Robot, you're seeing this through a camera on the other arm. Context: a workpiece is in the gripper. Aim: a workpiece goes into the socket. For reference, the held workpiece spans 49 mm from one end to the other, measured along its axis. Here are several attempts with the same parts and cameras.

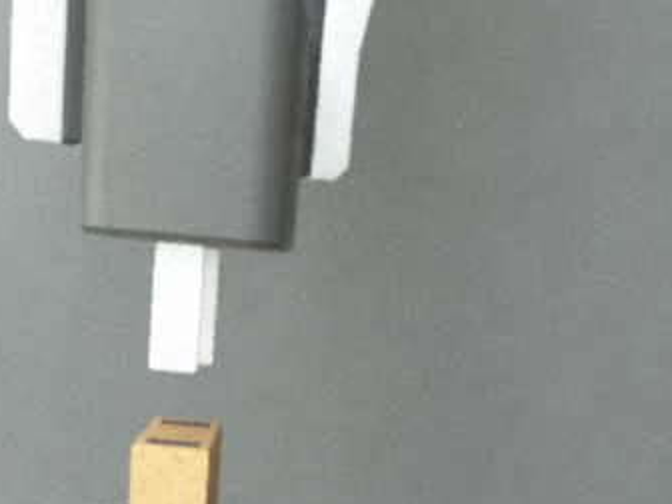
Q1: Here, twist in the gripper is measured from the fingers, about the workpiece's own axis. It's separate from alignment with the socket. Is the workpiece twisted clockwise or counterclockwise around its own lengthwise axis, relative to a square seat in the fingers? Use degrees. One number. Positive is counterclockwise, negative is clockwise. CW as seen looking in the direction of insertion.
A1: -31.3

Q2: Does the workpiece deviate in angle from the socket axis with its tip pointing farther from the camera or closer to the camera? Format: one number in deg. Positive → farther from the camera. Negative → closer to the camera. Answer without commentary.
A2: -4.4

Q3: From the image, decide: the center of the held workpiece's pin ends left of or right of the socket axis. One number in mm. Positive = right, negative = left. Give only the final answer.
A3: -0.1

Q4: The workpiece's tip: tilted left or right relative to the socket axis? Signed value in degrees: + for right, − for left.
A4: -0.7

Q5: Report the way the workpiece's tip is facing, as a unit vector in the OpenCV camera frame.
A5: [-0.09, 0.97, 0.20]

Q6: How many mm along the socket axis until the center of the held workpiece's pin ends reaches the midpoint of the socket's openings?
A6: 11.8 mm

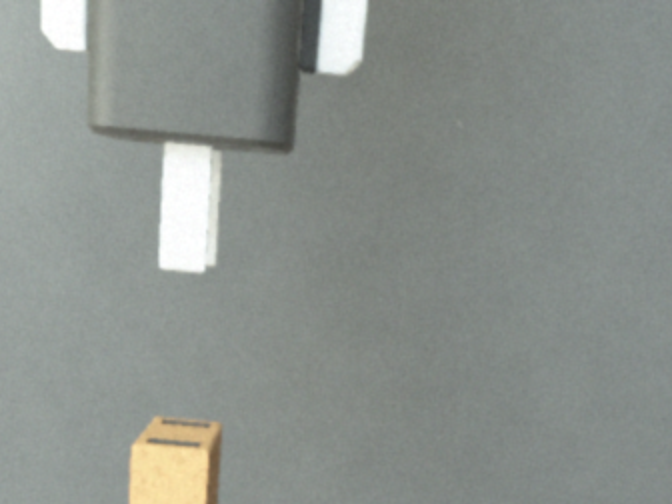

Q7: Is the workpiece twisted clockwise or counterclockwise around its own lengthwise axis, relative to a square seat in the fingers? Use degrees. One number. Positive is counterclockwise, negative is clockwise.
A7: 0.0

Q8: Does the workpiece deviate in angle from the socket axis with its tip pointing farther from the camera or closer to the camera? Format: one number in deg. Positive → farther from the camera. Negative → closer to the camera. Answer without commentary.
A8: 0.0

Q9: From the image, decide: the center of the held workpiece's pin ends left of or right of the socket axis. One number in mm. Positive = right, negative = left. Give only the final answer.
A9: 0.0

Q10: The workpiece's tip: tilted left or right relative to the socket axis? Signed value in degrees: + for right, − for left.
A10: 0.0

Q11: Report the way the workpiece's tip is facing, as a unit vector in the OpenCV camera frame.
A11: [-0.09, 0.96, 0.28]

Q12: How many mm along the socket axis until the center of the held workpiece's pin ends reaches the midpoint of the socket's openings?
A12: 25.2 mm

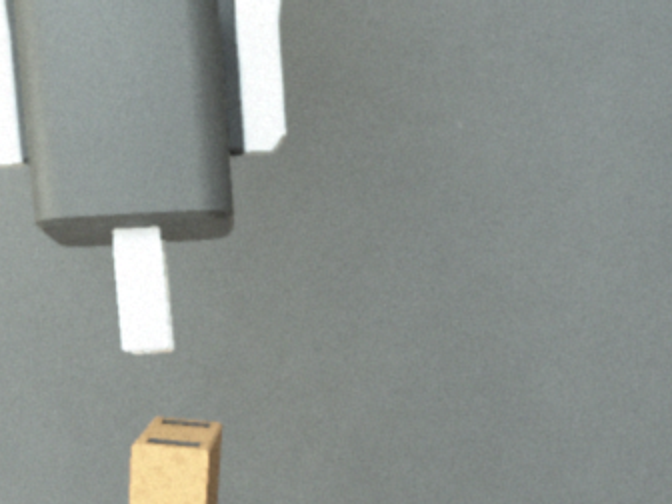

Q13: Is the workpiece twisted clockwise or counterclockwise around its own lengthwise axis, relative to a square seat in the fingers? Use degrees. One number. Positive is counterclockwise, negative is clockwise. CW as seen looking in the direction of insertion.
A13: 0.0

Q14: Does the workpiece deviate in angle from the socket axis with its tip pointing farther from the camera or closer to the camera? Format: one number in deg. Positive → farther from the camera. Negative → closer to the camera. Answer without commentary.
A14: -11.5

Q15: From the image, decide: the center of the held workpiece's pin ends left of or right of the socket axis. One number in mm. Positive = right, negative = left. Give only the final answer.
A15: -5.1

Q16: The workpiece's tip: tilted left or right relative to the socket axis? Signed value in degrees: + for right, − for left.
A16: 7.4

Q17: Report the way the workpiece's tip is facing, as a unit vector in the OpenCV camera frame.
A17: [0.07, 0.99, 0.10]

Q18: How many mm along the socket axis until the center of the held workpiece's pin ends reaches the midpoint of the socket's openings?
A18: 12.7 mm

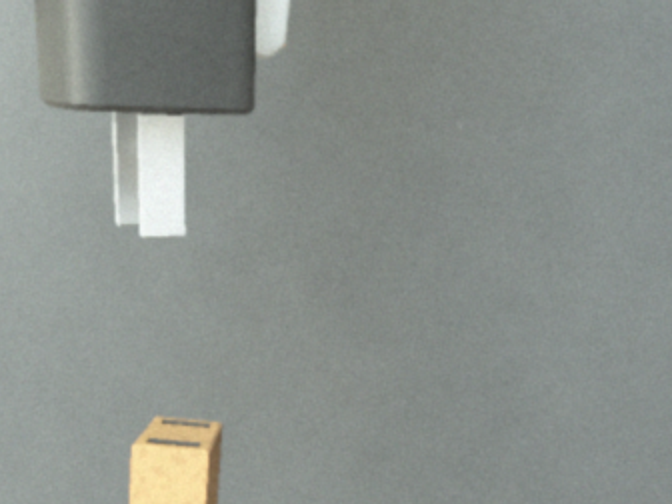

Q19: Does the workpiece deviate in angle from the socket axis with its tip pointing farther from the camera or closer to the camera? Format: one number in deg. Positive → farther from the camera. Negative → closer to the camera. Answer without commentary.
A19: 5.5

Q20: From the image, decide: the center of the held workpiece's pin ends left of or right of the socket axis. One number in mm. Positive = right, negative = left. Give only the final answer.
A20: -6.1

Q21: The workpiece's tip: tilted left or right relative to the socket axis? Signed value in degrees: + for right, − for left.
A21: 3.5

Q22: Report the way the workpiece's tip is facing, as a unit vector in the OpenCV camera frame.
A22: [-0.04, 0.92, 0.38]

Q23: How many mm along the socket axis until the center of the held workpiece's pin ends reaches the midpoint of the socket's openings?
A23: 29.6 mm

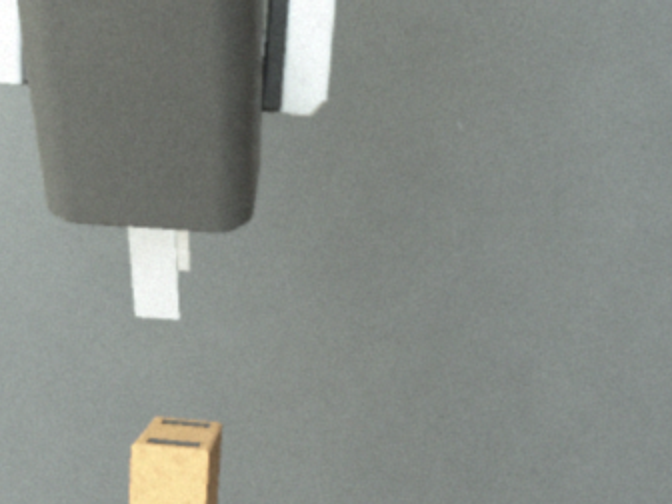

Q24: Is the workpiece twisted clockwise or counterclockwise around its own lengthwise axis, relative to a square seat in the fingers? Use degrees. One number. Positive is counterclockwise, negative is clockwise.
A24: -8.5

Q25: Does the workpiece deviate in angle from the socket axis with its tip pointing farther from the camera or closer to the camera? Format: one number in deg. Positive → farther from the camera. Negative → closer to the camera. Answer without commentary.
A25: 28.7

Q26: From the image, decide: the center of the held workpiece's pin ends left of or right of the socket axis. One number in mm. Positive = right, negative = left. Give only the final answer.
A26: -3.5

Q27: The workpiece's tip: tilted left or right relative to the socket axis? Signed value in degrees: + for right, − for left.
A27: 4.7

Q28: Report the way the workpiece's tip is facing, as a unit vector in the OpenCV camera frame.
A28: [-0.05, 0.70, 0.71]

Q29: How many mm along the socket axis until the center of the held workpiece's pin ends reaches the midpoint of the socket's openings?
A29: 21.0 mm

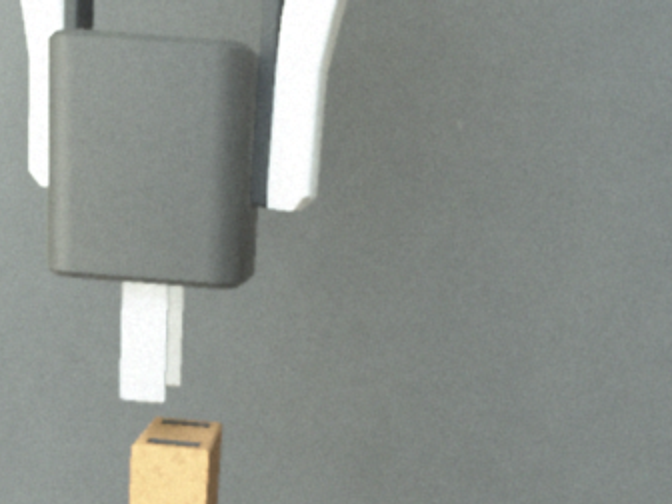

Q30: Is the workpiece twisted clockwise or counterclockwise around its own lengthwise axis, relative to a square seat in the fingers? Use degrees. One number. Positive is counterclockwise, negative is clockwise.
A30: 21.4

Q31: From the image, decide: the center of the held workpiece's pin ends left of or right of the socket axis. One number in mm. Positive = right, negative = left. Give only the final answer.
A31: -4.5

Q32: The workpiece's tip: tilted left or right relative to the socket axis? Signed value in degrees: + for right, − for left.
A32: 0.8

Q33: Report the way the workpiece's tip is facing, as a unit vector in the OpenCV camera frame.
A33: [-0.07, 0.96, 0.28]

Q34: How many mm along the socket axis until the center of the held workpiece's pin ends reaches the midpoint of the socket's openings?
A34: 6.2 mm

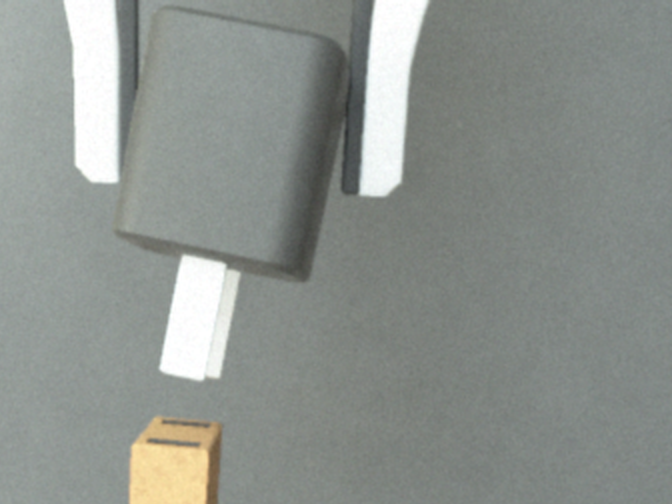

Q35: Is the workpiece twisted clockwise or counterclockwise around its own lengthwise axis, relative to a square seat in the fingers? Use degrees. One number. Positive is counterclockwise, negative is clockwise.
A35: -10.5

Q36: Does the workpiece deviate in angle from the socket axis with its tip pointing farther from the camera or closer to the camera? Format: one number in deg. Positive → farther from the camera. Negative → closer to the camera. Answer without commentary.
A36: -7.2

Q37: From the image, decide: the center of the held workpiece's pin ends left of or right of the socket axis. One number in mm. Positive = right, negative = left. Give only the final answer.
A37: 1.3

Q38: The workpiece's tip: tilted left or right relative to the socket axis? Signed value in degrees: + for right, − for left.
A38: -8.1

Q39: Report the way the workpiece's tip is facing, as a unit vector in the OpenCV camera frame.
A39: [-0.21, 0.97, 0.14]

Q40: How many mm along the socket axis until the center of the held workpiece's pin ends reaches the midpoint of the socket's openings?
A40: 9.2 mm
